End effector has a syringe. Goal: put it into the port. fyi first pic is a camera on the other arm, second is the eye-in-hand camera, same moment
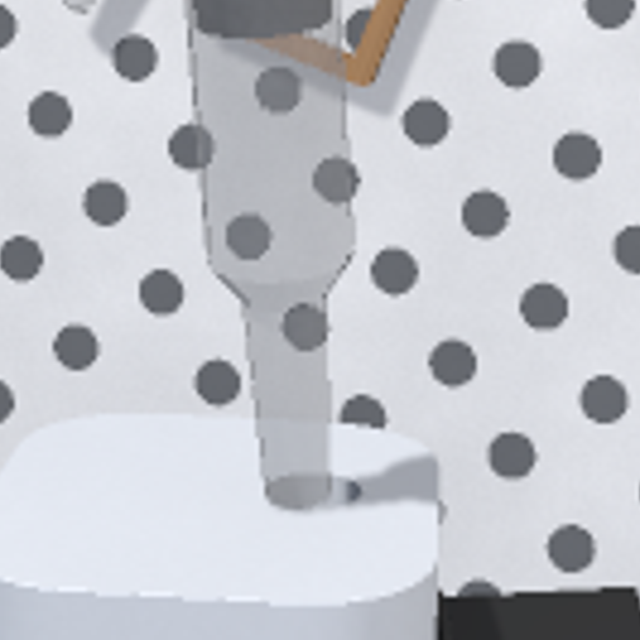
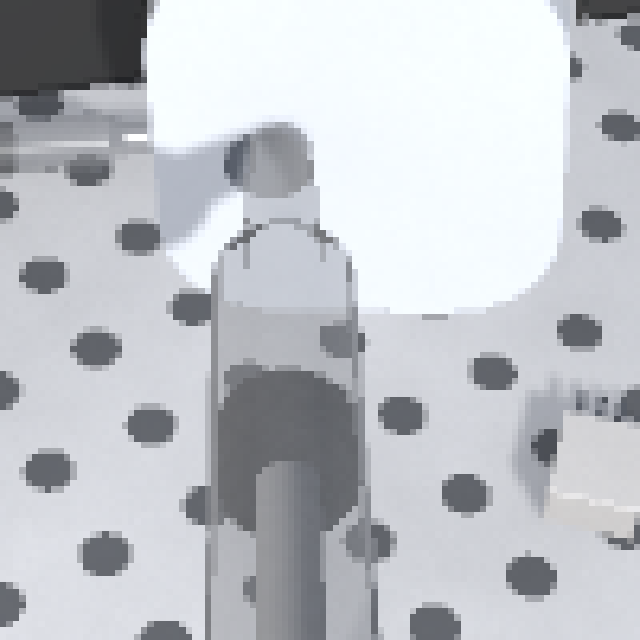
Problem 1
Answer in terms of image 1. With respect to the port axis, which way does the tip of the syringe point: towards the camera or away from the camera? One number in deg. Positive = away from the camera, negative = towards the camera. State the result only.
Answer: +8

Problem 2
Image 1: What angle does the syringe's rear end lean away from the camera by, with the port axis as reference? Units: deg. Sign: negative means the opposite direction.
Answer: -8

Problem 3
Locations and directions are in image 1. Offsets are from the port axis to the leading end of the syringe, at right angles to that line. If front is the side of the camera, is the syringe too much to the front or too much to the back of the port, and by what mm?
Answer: Too much to the front, 2.1 mm.

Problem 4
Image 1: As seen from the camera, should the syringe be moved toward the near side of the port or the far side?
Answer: far

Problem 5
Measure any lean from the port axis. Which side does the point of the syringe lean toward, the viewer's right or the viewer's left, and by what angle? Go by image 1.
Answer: The viewer's right, 5°

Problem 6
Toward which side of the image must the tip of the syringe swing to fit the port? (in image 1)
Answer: Left

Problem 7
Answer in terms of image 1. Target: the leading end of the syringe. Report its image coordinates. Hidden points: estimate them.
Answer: (298, 493)

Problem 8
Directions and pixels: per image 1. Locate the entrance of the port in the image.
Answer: (314, 489)

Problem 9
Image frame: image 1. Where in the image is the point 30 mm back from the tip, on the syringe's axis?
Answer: (268, 82)

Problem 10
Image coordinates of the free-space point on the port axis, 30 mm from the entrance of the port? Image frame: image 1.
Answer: (328, 73)

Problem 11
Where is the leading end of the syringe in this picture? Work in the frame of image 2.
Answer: (280, 148)

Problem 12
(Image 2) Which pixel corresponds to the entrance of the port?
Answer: (268, 165)

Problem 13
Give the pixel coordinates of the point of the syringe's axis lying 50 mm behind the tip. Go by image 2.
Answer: (291, 591)

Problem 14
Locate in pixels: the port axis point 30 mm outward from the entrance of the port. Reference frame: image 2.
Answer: (235, 451)

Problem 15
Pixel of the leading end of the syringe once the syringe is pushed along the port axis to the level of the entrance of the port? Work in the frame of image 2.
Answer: (280, 143)

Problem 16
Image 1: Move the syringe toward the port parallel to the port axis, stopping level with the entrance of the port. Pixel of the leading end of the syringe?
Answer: (298, 500)

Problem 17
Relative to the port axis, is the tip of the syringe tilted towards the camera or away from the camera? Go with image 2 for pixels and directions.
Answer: away

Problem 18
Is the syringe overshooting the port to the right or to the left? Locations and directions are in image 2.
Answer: right

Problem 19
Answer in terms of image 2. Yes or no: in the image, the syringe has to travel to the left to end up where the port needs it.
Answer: Yes
